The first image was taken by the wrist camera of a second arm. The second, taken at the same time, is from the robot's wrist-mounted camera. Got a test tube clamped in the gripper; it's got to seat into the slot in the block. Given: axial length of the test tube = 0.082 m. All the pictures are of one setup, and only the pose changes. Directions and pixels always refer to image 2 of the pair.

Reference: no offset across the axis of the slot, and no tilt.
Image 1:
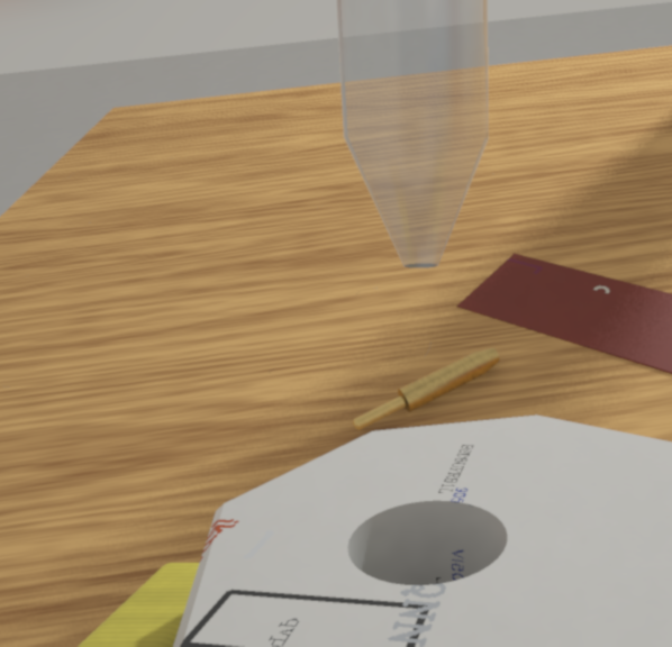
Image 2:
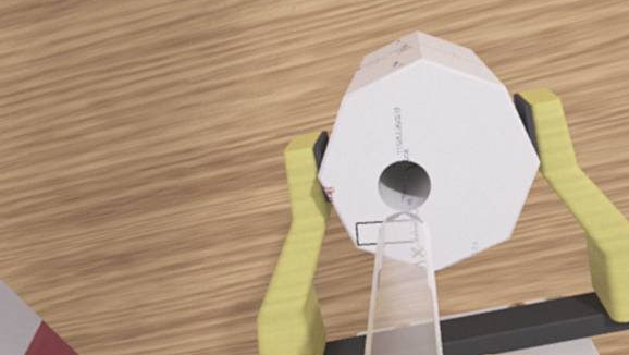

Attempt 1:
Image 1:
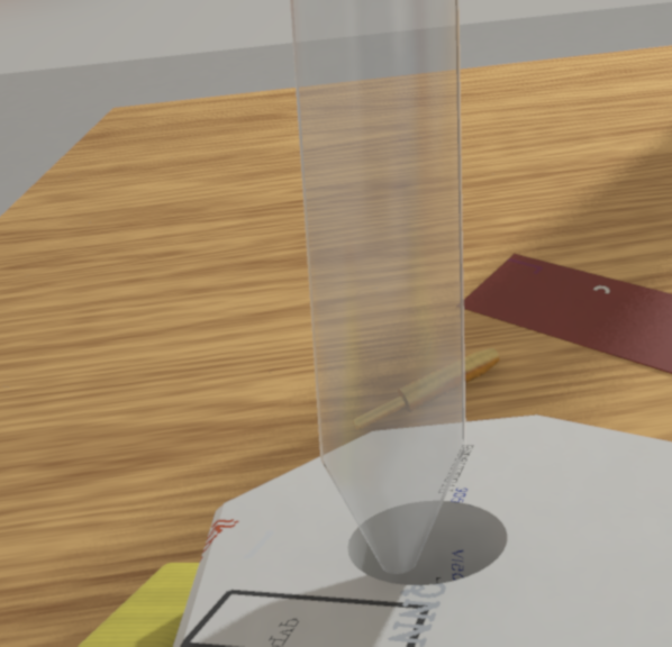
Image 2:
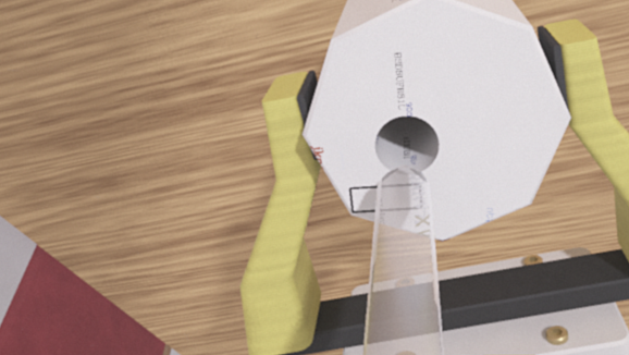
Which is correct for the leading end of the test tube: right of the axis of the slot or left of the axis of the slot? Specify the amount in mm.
left, 0.6 mm

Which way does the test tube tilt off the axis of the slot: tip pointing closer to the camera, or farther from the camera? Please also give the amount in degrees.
0°

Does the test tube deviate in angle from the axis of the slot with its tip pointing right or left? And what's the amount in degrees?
0°

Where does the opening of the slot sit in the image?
x=407, y=145

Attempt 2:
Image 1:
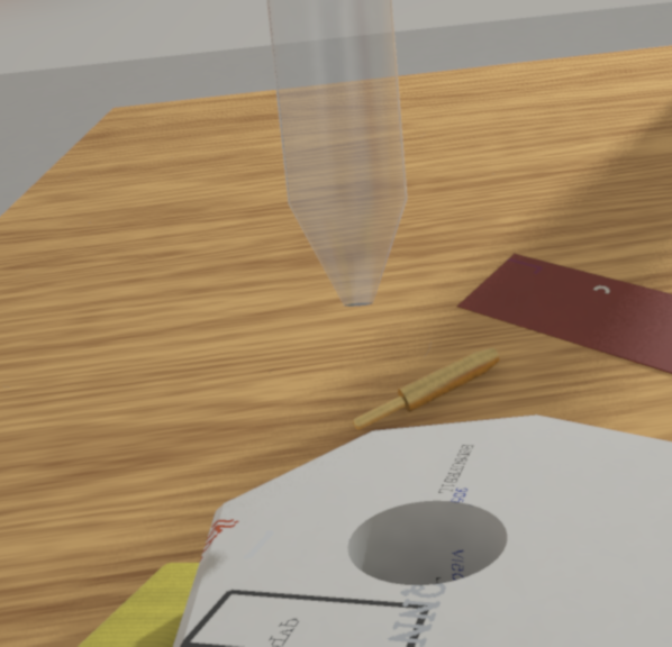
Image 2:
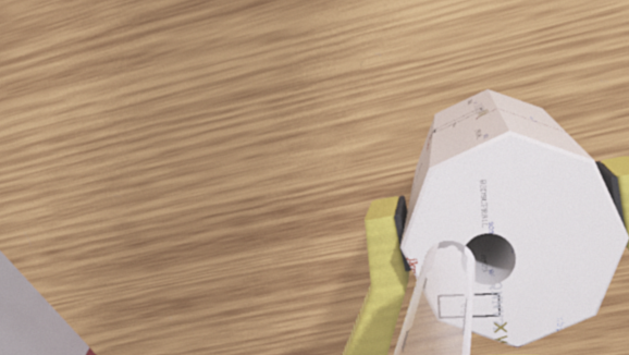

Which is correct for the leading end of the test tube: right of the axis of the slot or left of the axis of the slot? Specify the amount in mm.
left, 7.4 mm

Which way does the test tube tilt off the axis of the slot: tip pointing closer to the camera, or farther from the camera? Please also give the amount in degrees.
farther, 3°

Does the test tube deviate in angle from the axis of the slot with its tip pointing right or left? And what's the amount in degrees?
right, 3°

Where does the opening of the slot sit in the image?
x=488, y=259

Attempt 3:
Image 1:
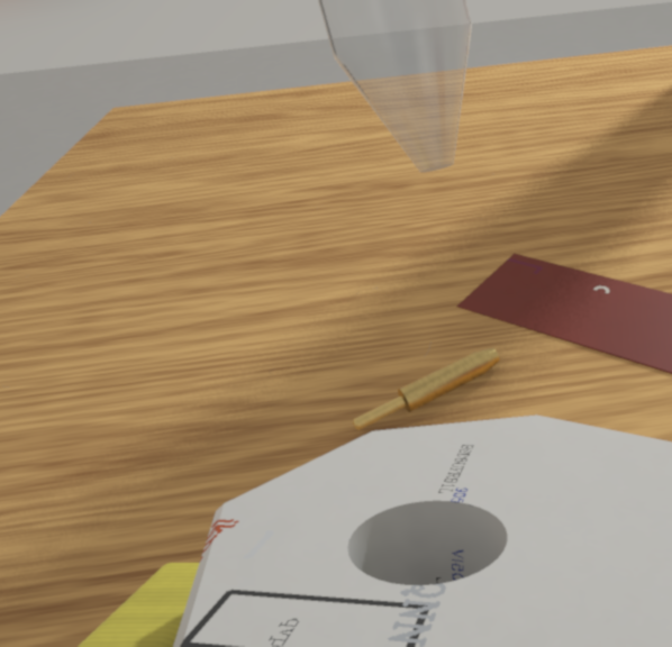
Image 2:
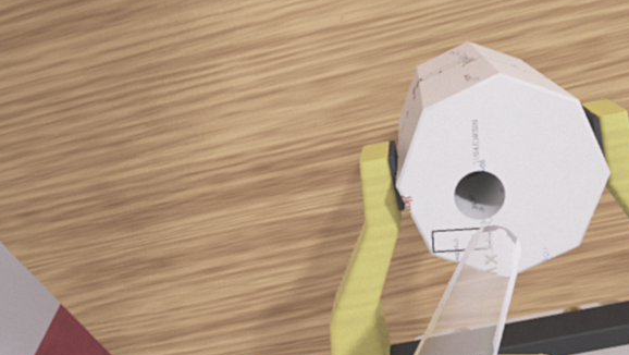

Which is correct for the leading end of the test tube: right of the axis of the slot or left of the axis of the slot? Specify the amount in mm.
right, 1.3 mm

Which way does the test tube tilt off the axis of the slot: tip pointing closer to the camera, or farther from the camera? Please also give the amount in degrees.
farther, 7°

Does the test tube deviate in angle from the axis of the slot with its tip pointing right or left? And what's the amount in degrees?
right, 13°

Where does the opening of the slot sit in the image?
x=479, y=195

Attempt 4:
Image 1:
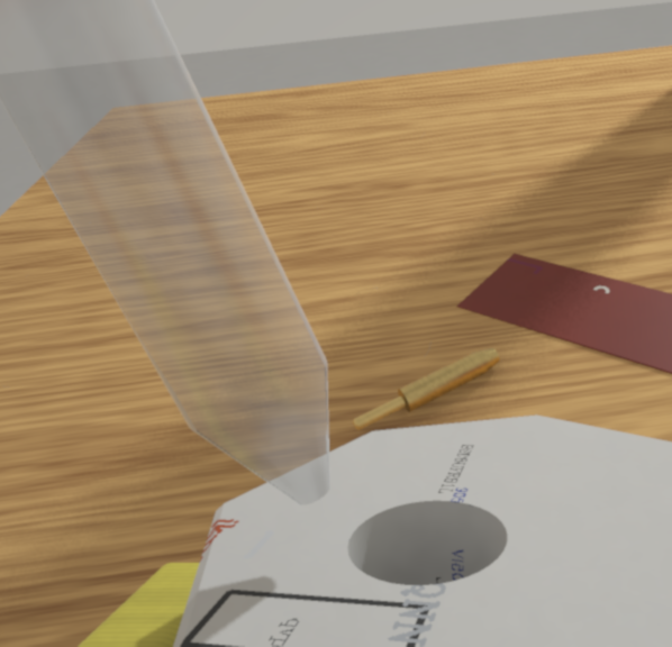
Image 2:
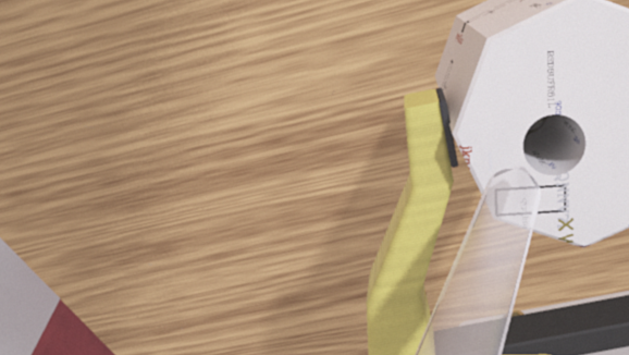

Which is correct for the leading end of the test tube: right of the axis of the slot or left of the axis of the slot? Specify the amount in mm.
left, 7.3 mm

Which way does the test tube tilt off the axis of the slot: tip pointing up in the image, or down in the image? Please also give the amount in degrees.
up, 10°

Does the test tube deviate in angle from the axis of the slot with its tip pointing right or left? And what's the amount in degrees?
right, 18°

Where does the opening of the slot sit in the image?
x=554, y=145

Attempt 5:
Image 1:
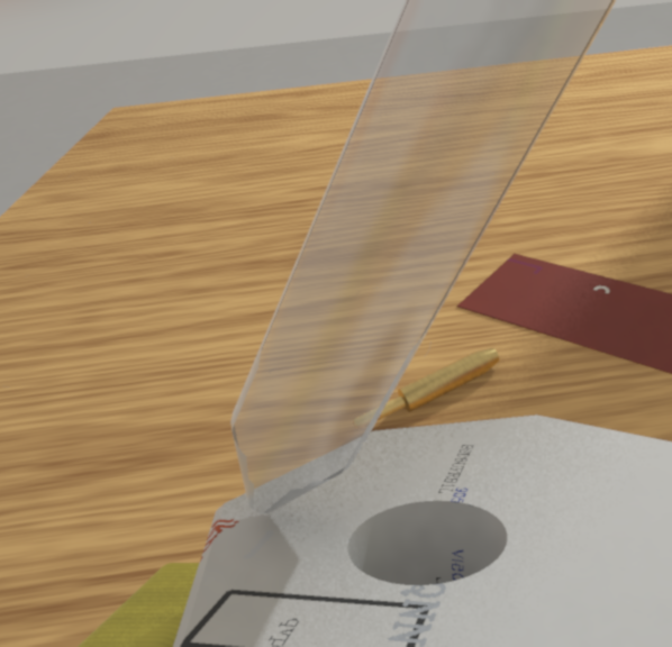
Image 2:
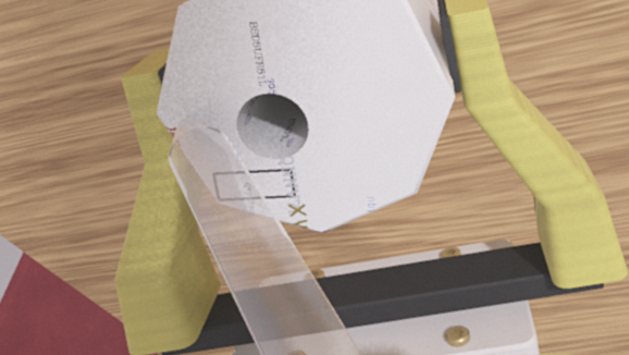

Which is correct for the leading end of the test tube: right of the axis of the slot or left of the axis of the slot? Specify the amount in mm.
left, 14.4 mm

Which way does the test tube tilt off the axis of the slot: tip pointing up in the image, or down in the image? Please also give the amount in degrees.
up, 12°

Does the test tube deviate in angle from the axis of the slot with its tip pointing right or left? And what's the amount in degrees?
left, 31°

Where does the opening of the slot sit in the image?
x=272, y=127
